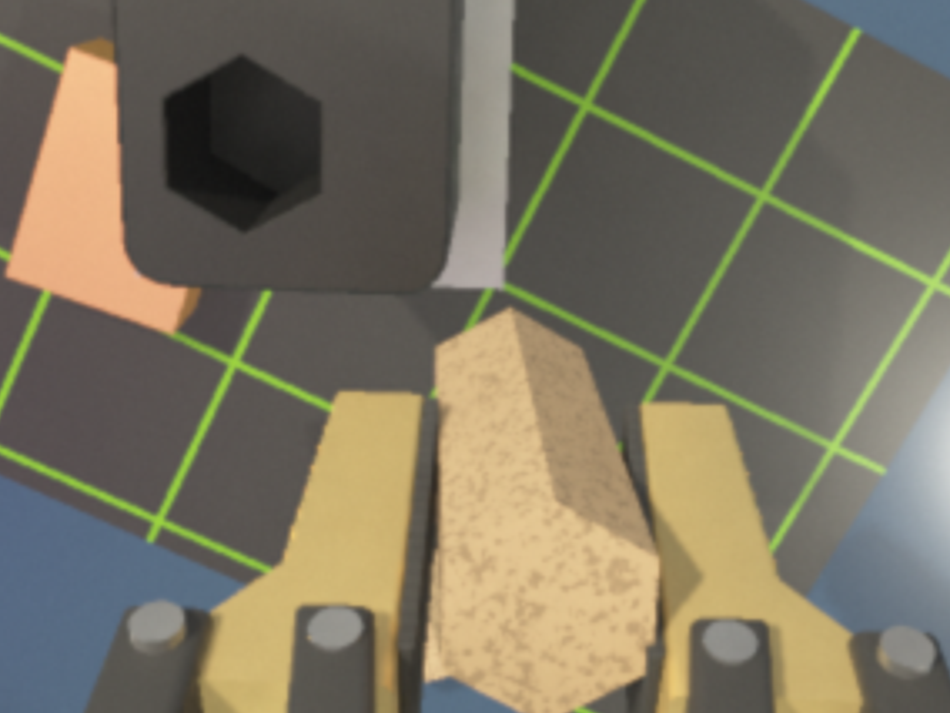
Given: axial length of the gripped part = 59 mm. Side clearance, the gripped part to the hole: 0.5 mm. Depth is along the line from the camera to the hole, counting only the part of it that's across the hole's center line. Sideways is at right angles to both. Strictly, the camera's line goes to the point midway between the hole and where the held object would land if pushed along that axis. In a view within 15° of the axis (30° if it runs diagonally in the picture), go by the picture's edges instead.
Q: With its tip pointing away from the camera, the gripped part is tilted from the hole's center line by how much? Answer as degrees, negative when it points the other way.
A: 2
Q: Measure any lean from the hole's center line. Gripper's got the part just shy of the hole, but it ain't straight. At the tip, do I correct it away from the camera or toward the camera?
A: Toward
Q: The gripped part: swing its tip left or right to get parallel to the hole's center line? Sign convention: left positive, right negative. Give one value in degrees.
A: -3
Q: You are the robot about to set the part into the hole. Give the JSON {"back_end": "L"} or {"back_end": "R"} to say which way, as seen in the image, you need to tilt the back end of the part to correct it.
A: {"back_end": "L"}
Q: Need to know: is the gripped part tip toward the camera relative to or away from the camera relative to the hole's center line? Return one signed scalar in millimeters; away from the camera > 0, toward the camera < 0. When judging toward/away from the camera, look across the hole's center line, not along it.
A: 15.7
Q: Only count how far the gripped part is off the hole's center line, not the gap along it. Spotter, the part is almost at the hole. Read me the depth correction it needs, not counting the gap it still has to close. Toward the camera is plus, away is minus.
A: +15.7 mm
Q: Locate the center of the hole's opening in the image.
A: x=242, y=147
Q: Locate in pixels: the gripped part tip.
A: x=507, y=387
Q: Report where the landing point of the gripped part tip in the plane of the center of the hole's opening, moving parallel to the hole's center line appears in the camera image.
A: x=508, y=378
